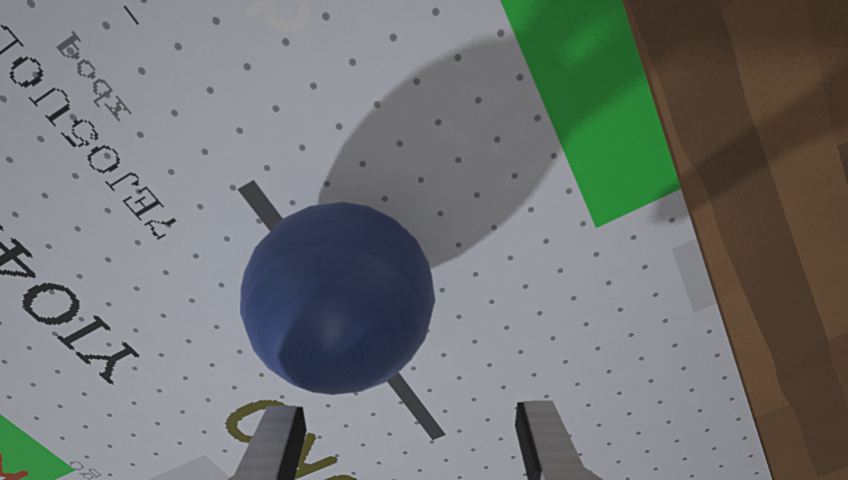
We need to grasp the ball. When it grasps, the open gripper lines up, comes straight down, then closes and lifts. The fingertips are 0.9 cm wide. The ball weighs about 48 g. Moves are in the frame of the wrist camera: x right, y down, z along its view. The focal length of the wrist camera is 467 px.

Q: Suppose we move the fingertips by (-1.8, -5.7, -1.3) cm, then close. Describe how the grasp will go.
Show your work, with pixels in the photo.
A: Open fingertips: (223, 211) and (456, 207)
Their height above the table: 2.9 cm
Way in: clear.
The fingers overlap it by 1.1 cm from their tips.
They only catch its edge, so the first finger pushes it aside.
Answer: A finger catches its edge, and pushes it aside.

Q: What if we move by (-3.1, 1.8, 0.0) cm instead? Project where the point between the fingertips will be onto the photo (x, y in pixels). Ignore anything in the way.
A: (301, 479)

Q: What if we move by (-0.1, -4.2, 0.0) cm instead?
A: (408, 265)

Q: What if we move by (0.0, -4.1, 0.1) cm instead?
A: (410, 270)

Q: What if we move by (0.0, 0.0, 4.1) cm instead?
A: (413, 373)

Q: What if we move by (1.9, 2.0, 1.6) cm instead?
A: (472, 461)

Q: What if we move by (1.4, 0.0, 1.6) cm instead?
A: (458, 395)

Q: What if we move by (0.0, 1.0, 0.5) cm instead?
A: (411, 442)
